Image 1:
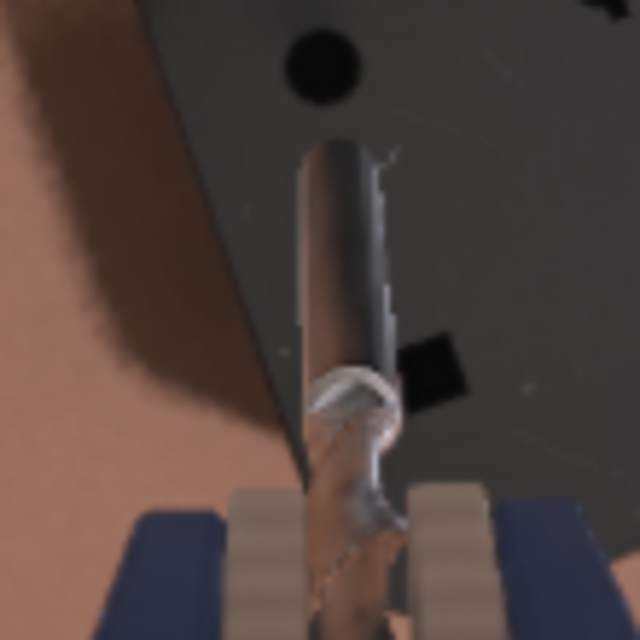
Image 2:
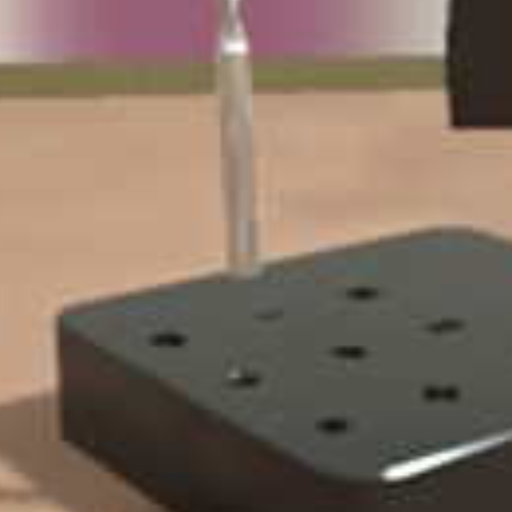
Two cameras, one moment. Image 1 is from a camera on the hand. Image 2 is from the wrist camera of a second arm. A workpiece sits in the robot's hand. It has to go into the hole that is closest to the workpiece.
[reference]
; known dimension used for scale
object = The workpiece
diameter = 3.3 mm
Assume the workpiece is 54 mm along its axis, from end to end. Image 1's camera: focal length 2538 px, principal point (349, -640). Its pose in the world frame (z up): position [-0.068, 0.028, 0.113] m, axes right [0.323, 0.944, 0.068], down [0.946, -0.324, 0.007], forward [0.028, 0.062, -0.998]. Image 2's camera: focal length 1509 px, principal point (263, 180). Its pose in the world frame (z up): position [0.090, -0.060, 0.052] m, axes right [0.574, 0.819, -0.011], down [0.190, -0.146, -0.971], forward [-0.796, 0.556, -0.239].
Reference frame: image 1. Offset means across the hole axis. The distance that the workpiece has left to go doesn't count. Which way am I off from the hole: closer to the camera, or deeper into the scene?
Deeper into the scene.
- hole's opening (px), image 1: (322, 68)
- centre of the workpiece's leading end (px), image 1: (338, 173)
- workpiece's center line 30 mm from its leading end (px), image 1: (355, 503)
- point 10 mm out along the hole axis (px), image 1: (335, 134)
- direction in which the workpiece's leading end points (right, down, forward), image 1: [-0.02, -0.02, 1.00]
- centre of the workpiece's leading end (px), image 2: (244, 276)
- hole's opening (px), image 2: (243, 379)
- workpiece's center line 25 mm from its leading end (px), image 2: (230, 35)
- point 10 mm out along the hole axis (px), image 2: (242, 289)
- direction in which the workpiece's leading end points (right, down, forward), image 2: [0.05, 0.96, 0.26]
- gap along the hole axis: 12 mm
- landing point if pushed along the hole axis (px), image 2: (246, 383)
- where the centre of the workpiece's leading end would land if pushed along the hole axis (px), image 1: (322, 91)
